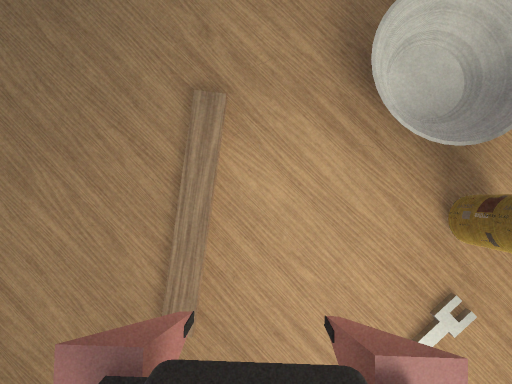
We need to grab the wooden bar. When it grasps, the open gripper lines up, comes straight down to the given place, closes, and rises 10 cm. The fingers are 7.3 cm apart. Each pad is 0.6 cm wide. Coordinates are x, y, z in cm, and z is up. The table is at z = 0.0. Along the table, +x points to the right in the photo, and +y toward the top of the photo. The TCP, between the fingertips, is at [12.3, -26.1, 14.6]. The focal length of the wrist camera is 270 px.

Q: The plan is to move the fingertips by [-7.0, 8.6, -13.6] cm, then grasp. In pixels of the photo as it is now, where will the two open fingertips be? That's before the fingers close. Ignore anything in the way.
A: [161, 180] and [229, 182]

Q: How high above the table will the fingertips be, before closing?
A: 1.0 cm

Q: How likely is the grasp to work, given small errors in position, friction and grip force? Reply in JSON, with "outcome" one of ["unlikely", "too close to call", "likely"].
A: {"outcome": "too close to call"}

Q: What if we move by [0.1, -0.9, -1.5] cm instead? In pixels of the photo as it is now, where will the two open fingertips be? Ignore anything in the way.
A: [202, 320] and [320, 324]

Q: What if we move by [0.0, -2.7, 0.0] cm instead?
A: [194, 364] and [324, 369]

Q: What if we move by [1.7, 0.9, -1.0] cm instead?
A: [226, 294] and [349, 298]

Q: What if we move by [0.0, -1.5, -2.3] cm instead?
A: [202, 324] and [316, 328]
